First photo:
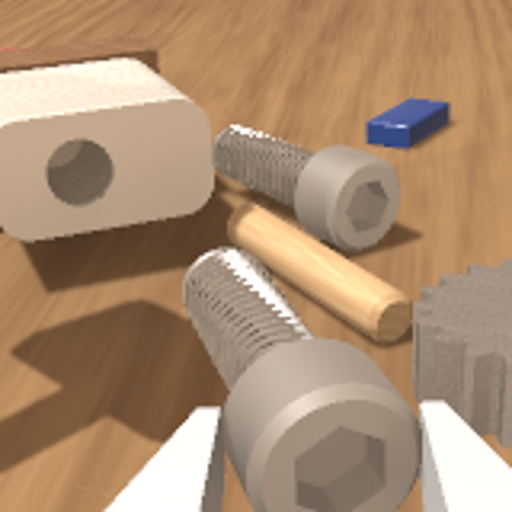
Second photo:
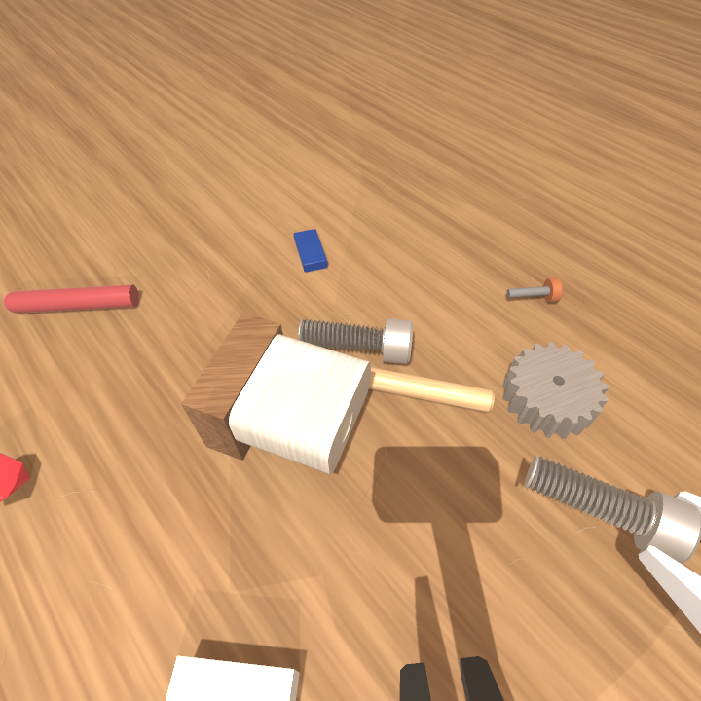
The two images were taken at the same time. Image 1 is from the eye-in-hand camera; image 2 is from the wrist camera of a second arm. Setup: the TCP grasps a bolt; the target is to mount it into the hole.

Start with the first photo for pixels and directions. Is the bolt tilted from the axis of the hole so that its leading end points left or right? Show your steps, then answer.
Leading end at [223, 287]
50 mm back along its center line: [308, 422]
If it were straight, that would be at [338, 417]
The difference has a component of 29.6 px left
At about 6.62 px/mm, that's 29.6 / 6.62 = 4.5 mm
Its rear end leans asin(4.5 / 50) = 5° that way, so its leading end points right
So: Right
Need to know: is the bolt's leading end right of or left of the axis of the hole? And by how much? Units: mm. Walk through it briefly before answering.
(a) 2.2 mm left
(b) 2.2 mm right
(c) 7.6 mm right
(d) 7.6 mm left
Leading end at [223, 287], hole at [80, 173]
Gap along the axis ≈ 83.2 mm
Pushed straight in, it lands at [110, 160]
Its miss has a component of 31.3 px right
Scale that way ≈ 4.14 px/mm
Offset = 31.3 / 4.14 = 7.6 mm
So: c
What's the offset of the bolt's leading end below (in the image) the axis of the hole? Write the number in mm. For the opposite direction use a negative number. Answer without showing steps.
-2.4
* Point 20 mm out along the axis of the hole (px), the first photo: [100, 198]
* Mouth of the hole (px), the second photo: [346, 427]
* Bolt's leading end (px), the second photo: [530, 470]
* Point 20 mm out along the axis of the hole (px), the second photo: [387, 441]
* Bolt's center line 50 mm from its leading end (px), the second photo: [651, 521]
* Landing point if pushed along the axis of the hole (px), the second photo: [352, 411]
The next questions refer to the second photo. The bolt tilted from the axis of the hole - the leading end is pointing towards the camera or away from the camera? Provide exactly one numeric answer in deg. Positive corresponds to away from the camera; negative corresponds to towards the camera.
2
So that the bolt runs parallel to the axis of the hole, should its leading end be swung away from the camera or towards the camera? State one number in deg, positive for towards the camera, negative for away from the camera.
2
